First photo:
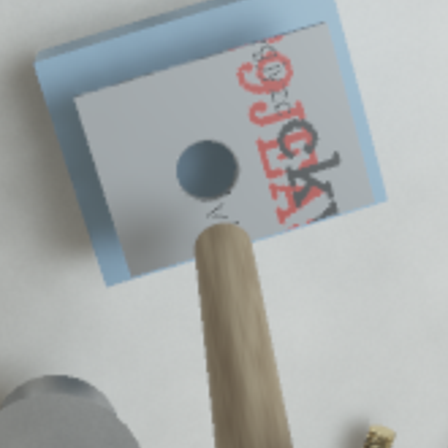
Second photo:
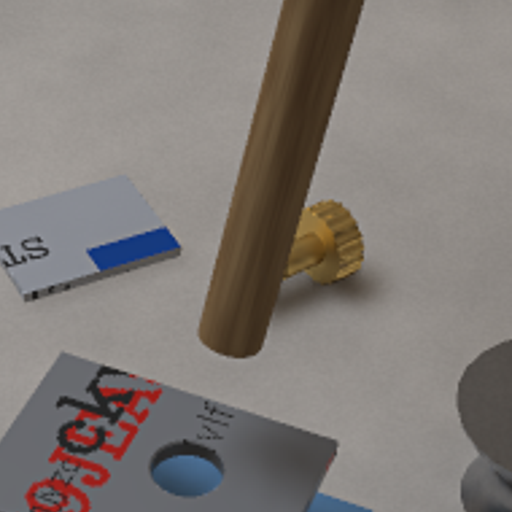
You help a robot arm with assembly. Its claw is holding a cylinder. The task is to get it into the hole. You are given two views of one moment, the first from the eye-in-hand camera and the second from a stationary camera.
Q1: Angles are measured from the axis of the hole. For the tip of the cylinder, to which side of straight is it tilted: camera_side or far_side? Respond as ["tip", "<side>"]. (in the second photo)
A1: ["tip", "camera_side"]
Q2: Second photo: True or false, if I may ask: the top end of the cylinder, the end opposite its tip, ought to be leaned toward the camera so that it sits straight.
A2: True
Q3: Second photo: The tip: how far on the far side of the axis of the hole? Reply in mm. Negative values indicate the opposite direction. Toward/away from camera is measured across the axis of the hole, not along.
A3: 7.0
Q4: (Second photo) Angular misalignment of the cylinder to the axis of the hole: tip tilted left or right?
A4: left
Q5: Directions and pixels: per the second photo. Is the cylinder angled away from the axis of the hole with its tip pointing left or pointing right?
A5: left
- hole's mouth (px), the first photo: [207, 171]
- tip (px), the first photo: [223, 248]
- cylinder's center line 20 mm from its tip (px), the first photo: [234, 318]
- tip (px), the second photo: [230, 337]
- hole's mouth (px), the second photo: [187, 468]
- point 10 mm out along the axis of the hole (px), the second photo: [191, 415]
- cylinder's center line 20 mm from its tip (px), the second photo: [268, 201]
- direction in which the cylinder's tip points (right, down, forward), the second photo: [-0.20, 0.70, 0.68]
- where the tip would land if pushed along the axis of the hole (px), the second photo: [222, 433]
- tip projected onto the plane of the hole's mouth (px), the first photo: [210, 220]
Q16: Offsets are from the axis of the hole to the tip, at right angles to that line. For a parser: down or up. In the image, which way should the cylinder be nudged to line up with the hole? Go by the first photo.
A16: up
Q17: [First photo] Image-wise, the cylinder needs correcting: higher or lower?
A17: Higher
